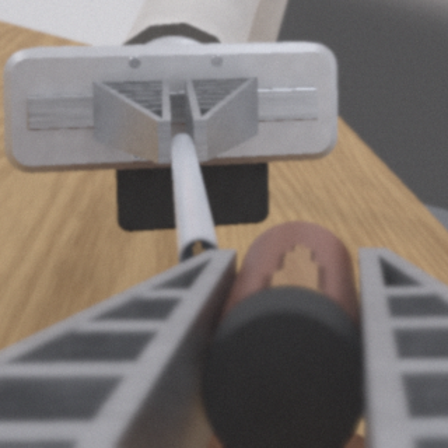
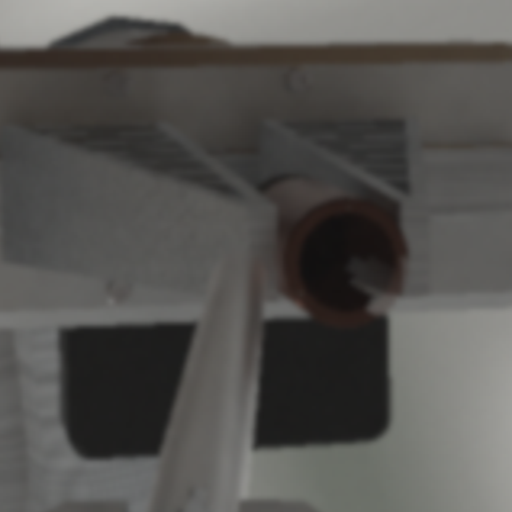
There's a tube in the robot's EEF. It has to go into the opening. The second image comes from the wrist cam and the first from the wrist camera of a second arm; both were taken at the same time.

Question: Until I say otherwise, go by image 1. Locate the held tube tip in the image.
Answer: (199, 258)
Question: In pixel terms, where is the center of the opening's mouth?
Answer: (297, 277)
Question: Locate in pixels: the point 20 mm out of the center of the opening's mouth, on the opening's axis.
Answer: (301, 243)
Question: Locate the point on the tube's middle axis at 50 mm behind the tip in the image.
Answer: (190, 195)
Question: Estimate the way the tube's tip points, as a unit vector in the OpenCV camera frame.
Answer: [0.20, 0.01, -0.98]
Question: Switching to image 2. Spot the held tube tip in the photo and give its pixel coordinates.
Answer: (239, 278)
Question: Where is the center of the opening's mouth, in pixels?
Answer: (347, 262)
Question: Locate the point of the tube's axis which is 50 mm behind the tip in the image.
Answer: (225, 353)
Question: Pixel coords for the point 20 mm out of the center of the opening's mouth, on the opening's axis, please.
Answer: (383, 283)
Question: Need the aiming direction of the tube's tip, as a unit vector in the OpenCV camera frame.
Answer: [0.02, 0.00, 1.00]
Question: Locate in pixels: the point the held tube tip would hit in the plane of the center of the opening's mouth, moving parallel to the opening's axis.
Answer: (224, 265)
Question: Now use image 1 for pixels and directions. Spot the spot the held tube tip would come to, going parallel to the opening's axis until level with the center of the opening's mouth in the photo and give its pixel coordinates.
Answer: (187, 280)
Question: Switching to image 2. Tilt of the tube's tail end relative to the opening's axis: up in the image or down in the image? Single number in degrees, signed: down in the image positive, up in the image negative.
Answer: +1
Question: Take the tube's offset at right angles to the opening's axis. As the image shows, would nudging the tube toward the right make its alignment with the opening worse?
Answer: No
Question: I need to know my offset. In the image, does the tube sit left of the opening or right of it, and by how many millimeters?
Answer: Left of it, 16.2 mm
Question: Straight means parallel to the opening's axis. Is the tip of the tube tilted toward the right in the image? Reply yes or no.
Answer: yes
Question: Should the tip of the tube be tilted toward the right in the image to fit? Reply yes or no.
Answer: no
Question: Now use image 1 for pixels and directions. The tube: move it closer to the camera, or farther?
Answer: Closer
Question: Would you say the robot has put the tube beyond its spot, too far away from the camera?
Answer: Yes
